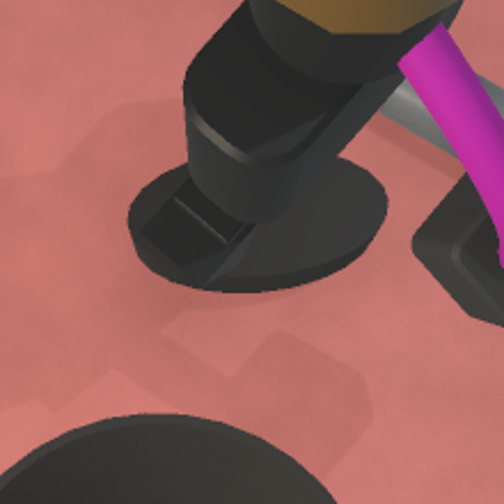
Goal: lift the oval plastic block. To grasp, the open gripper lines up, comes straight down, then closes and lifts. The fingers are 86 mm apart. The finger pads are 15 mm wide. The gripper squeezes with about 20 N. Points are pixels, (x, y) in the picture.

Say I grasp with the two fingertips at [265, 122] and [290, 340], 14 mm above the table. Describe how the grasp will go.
It's held firmly, and lifts cleanly.
